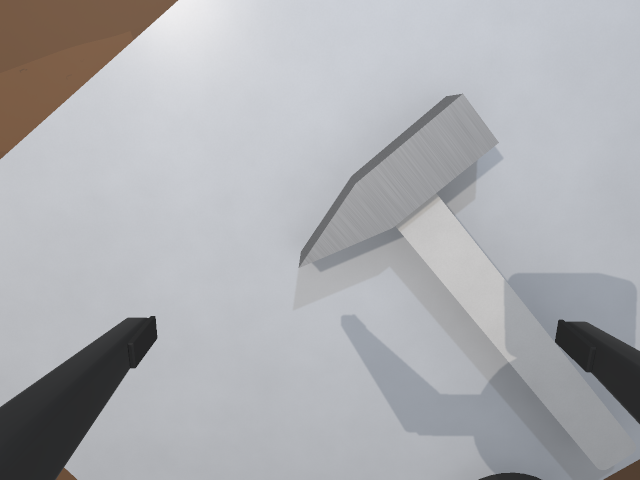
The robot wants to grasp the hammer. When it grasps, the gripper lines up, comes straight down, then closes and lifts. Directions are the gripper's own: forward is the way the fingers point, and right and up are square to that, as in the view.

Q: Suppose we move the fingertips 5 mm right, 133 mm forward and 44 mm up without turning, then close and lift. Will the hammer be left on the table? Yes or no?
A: Yes
